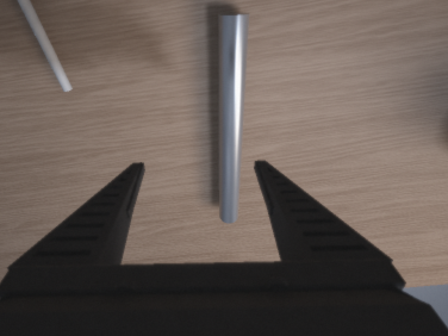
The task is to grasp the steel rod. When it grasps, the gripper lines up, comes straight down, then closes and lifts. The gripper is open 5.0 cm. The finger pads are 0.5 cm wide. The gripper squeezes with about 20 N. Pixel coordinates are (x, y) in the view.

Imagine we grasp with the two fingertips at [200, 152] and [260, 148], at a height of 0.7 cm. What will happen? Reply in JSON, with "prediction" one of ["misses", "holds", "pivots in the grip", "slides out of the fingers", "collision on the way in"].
{"prediction": "holds"}
